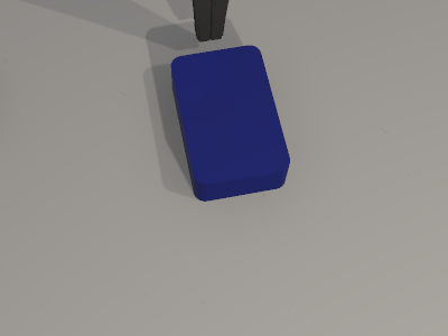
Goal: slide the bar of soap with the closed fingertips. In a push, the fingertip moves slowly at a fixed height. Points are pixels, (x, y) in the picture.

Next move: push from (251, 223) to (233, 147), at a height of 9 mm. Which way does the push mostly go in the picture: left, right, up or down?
up

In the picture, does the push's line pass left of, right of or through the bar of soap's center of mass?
Through it

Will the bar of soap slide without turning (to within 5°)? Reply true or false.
true
